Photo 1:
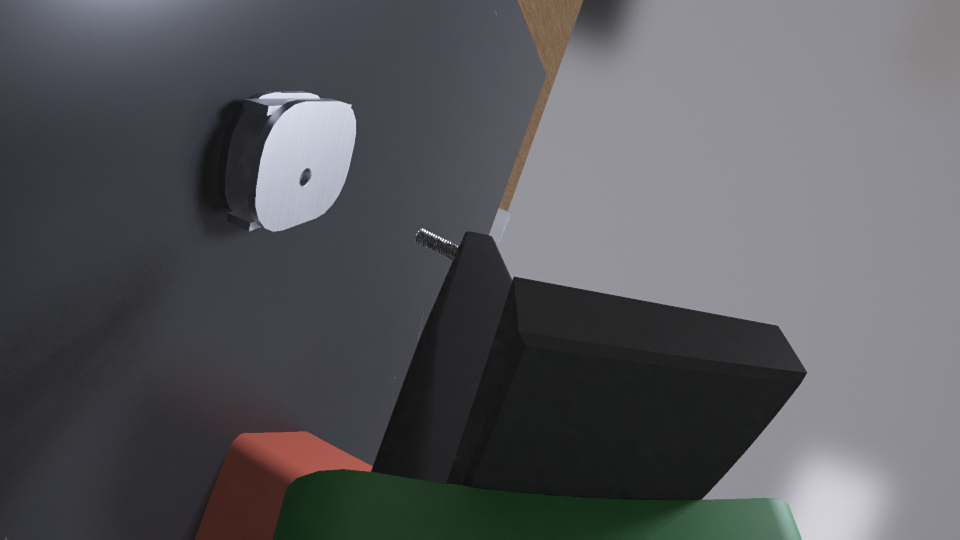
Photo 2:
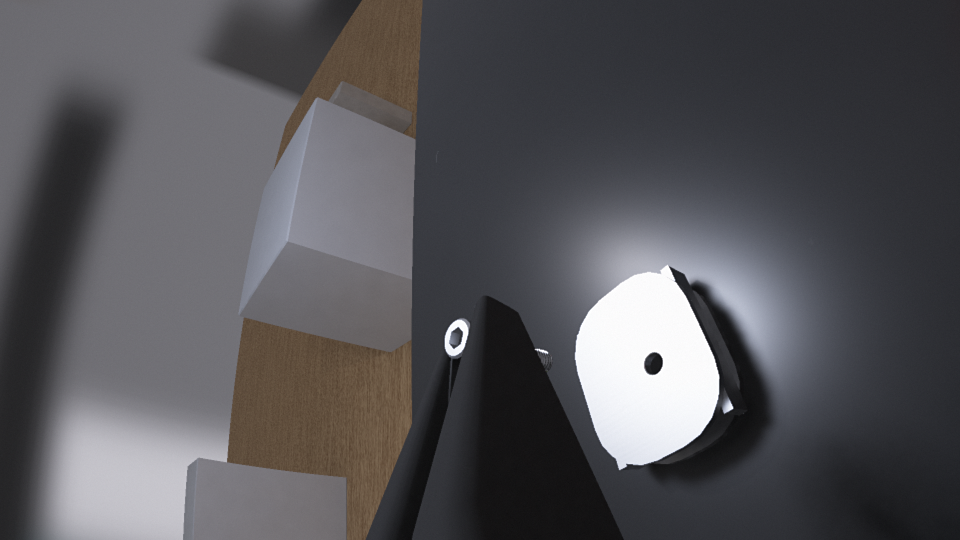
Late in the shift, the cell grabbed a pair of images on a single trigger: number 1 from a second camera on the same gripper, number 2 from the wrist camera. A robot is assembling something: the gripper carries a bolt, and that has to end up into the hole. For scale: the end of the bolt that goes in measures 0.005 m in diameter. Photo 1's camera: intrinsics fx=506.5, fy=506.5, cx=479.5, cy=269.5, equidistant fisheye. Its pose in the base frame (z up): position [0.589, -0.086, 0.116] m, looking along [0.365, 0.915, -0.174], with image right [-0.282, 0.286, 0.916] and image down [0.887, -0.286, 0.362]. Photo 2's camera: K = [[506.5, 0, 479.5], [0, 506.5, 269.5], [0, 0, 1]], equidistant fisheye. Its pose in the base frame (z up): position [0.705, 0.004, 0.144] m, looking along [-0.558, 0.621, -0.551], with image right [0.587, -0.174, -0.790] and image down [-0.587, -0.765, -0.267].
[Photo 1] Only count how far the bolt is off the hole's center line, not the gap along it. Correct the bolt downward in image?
No

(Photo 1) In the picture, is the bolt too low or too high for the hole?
It's too low in the picture.

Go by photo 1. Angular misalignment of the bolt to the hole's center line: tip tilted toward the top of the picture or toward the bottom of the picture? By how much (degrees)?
up, 4°

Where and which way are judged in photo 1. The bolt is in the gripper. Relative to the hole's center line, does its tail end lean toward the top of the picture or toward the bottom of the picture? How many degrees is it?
down, 4°

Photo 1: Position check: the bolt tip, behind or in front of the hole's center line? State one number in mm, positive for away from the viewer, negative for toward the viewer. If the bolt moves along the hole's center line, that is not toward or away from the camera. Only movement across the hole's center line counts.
-8
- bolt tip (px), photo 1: [418, 235]
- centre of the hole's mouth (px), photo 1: [305, 177]
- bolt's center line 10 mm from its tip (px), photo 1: [447, 249]
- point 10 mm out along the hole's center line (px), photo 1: [327, 186]
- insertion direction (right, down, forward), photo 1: [-0.92, -0.36, 0.17]
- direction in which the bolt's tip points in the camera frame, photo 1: [-0.89, -0.43, 0.15]
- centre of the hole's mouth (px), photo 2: [653, 363]
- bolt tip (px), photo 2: [544, 362]
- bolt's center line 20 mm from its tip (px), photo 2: [475, 343]
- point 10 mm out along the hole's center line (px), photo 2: [634, 358]
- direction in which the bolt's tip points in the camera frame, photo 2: [0.74, 0.30, 0.60]
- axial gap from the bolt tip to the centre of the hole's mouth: 50 mm
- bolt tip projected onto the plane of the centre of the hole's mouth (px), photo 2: [667, 387]
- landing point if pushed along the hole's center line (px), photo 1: [289, 185]
